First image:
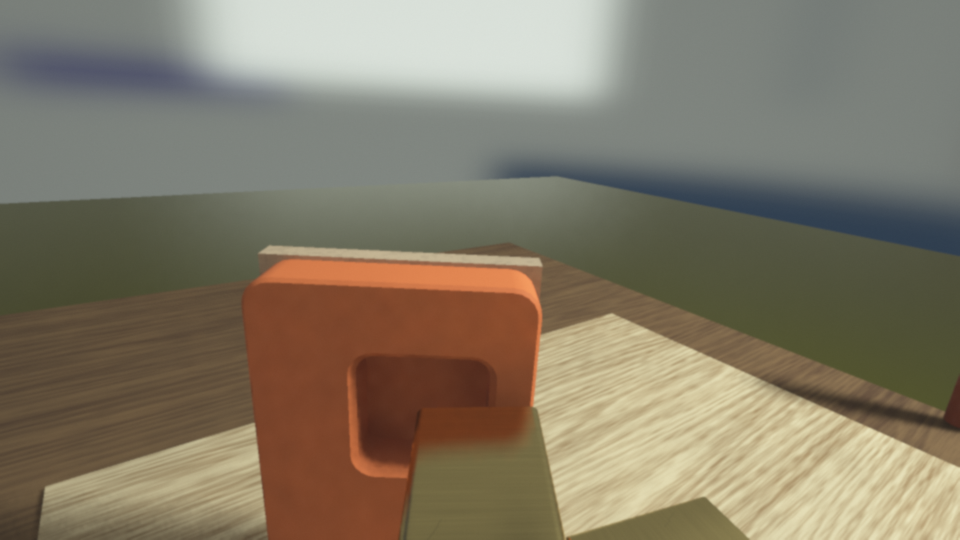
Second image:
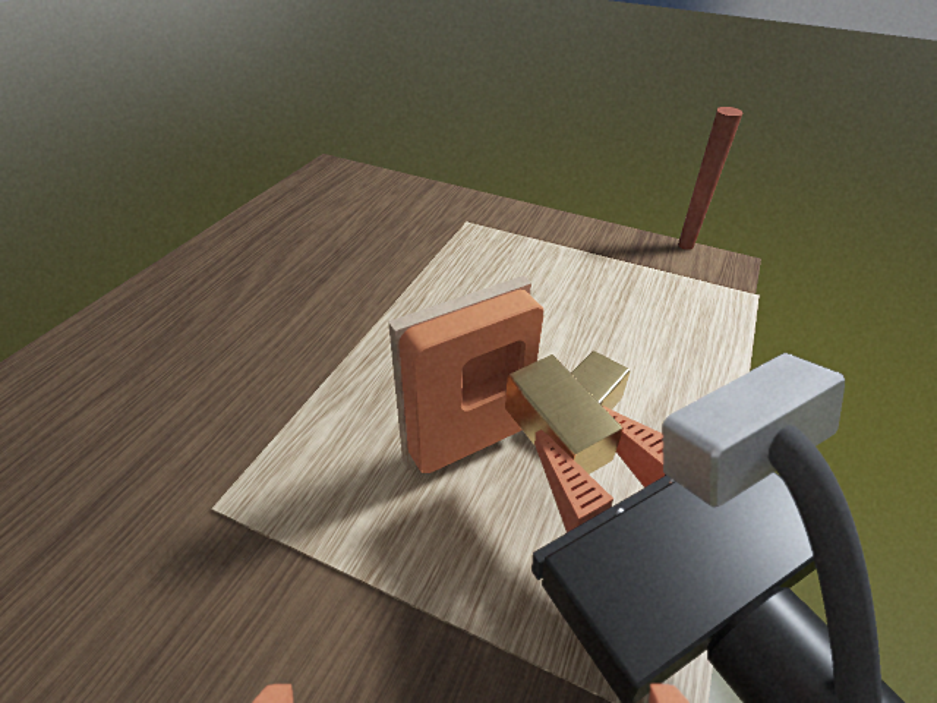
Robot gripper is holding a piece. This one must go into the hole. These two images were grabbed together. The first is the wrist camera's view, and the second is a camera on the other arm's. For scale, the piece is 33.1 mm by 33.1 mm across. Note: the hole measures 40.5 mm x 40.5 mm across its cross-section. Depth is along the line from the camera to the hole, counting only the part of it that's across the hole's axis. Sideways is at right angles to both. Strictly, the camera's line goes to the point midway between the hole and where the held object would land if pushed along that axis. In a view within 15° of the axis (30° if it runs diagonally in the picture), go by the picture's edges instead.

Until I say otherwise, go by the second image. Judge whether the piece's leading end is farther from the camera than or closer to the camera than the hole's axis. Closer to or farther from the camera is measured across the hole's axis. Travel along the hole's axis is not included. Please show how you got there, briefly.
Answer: The second image: leading end at (528, 382), hole at (493, 376)
The first image: leading end at (477, 455), hole at (421, 419)
Let g be the gap along the axis, d the offset away from the second image's camera, and s the offset to the right in the second image
s ≈ 14.0 mm
In the second image it looks 16.4 mm out along the axis: 0.82 g + 0.57 d - 0.01 s = 16.4
In the first image it looks 17.3 mm across the axis (right is positive): 0.62 d + 0.79 s = 17.3
Solving: g = 13.2 mm, d = 10.1 mm
Answer: Farther
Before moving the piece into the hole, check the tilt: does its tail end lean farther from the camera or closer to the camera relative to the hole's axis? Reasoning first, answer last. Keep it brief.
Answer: If it were straight, the piece would be seen about 58° from end-on
It's seen about 61° from end-on
Its tail end leans 61 - 58 = 3° farther from the camera, so its leading end points closer to the camera
Answer: Farther
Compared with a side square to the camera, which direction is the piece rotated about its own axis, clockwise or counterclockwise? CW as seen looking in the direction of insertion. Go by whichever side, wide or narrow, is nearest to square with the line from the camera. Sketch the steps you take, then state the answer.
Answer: Across its leading end, its midline runs from (505, 393) to (550, 371)
Square to the camera, that would run from (508, 400) to (549, 364)
So it's rolled about 29° clockwise
Answer: Clockwise
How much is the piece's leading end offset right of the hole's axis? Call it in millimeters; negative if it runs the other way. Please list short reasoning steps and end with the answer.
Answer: Leading end at (528, 382), hole at (493, 376)
Gap along the axis ≈ 13.3 mm
Pushed straight in, it lands at (516, 368)
Its miss has a component of 23.0 px right
Scale that way ≈ 1.64 px/mm
Offset = 23.0 / 1.64 = 14.0 mm
Answer: 14.0
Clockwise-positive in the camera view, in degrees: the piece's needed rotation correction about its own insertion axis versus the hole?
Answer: 3°
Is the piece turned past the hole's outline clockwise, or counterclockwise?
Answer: counterclockwise
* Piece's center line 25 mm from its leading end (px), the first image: (480, 531)
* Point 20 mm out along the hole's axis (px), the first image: (414, 465)
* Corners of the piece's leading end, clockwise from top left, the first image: (416, 407), (538, 405), (533, 498), (421, 500)
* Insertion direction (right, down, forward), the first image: [-0.01, -0.32, 0.95]
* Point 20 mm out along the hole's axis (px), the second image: (511, 398)
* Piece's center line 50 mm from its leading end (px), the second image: (581, 441)
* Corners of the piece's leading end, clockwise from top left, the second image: (507, 375), (553, 353), (548, 388), (504, 410)
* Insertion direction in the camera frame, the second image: [-0.50, -0.60, 0.62]
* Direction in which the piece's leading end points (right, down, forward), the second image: [-0.52, -0.63, 0.58]
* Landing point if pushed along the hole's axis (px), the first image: (477, 426)
